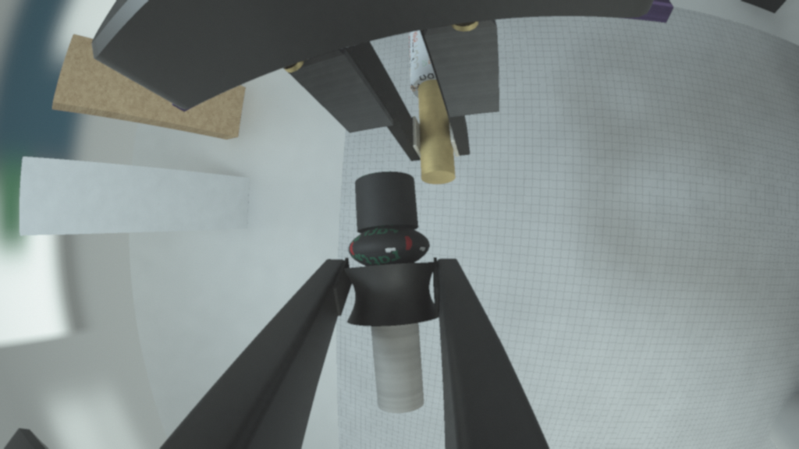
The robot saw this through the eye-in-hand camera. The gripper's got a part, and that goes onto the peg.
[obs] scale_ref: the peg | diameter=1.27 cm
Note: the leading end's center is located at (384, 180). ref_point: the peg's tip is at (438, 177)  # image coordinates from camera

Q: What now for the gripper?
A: Swing the part's rear end 4° left and 6° to the near side, pivoting on its leading end. Move the part 19.7 mm right and 1.1 mm to the far side. Then push it straight on.

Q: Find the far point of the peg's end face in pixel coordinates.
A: (437, 184)

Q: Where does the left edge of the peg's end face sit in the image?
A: (421, 178)

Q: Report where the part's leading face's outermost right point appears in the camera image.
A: (414, 178)

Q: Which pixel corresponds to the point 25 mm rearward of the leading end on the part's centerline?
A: (389, 249)

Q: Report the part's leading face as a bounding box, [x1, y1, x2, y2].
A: [354, 171, 414, 189]

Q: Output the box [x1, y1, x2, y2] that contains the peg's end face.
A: [421, 170, 455, 184]

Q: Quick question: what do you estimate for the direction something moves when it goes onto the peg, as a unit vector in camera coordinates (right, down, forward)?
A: [0.00, -0.96, 0.27]

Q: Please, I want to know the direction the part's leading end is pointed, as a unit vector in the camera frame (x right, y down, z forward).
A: [-0.07, -0.98, 0.18]

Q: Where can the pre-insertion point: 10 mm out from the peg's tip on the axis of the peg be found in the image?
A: (439, 203)

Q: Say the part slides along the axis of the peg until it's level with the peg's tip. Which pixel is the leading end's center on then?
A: (384, 177)

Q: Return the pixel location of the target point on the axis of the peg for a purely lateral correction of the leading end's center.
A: (438, 181)
